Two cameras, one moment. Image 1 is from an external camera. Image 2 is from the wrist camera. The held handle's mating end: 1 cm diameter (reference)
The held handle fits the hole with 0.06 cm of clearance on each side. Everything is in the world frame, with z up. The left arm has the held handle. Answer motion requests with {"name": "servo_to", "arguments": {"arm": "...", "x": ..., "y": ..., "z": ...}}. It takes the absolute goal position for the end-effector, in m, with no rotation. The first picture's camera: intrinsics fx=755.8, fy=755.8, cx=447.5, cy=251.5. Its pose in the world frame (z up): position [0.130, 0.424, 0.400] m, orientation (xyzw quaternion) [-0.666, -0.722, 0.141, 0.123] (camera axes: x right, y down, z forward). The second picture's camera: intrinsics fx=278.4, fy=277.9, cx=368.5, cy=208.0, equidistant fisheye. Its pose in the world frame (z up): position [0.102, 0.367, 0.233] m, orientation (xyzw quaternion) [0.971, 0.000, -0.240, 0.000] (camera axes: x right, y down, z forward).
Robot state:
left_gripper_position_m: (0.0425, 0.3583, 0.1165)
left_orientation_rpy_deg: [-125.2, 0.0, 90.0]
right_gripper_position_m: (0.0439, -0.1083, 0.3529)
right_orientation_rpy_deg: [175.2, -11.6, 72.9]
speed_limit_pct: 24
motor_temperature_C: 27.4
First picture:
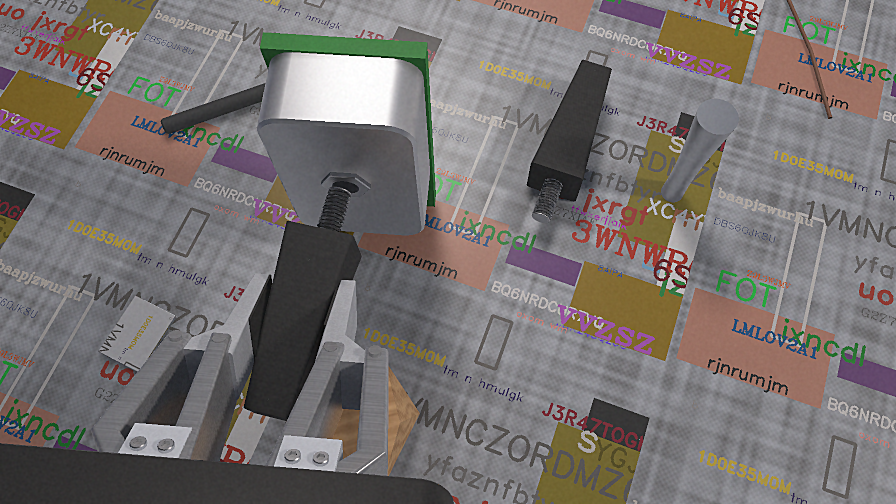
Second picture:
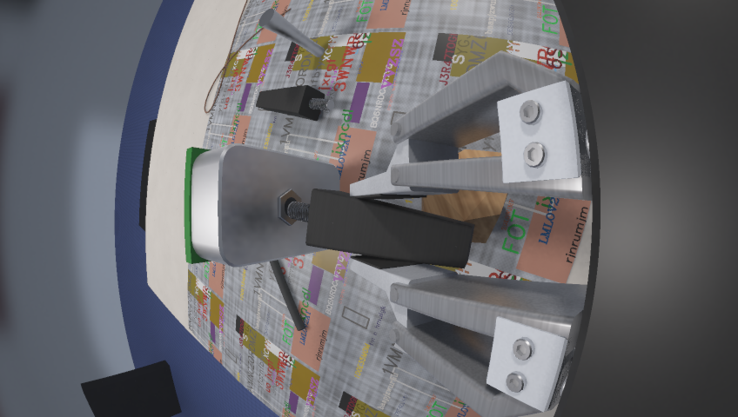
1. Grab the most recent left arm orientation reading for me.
[-125.2, 0.0, 90.0]
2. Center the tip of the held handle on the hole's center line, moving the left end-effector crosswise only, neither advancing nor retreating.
{"name": "servo_to", "arguments": {"arm": "left", "x": 0.0425, "y": 0.3597, "z": 0.1144}}
